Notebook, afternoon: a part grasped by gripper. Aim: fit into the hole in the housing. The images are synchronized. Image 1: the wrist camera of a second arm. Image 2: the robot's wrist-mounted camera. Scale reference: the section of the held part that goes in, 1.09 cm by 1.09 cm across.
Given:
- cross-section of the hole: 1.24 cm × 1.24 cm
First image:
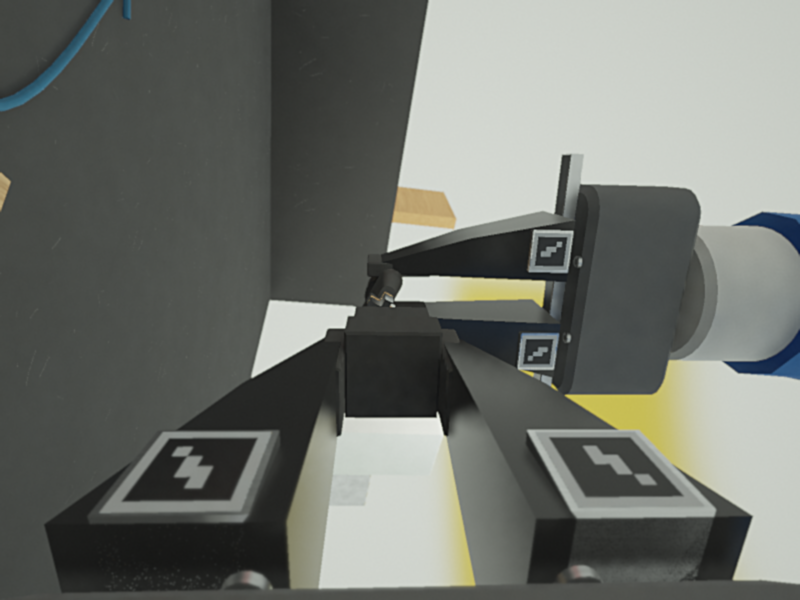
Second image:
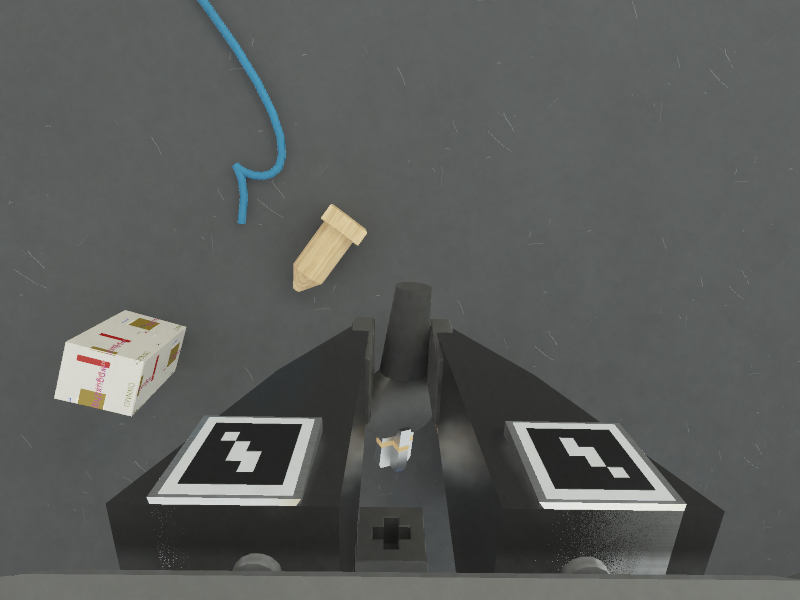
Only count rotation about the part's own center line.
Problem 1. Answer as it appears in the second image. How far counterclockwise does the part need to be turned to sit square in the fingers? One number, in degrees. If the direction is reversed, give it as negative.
-29

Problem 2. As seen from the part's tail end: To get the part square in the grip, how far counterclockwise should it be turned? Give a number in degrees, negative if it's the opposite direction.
-29

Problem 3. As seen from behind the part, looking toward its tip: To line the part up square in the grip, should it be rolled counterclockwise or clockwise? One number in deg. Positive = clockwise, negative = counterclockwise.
29

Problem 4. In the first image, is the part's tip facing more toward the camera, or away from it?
toward

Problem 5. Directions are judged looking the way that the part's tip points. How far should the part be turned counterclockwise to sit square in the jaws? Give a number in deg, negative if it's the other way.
-29
